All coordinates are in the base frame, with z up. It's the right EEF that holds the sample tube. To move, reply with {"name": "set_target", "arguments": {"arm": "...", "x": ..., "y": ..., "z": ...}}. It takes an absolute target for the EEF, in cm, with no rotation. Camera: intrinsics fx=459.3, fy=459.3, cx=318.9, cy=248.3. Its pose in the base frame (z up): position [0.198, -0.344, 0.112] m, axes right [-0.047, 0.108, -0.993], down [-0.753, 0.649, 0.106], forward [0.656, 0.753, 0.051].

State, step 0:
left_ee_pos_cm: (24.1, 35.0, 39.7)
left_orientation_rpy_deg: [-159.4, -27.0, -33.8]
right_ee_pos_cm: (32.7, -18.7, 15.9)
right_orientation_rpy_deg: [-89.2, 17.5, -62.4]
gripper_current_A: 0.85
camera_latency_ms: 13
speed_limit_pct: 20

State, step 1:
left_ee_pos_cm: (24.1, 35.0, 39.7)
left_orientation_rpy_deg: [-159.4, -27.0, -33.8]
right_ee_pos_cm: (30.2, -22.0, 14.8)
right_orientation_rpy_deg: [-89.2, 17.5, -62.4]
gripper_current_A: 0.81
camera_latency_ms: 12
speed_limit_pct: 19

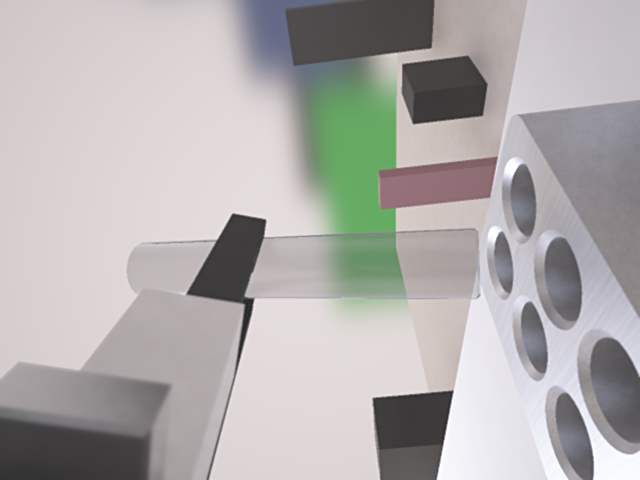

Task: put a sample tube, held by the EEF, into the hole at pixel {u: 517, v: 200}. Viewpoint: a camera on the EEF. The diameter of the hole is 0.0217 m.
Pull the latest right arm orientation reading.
[-89.2, 17.5, -62.4]
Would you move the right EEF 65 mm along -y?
{"name": "set_target", "arguments": {"arm": "right", "x": 30.2, "y": -28.5, "z": 14.8}}
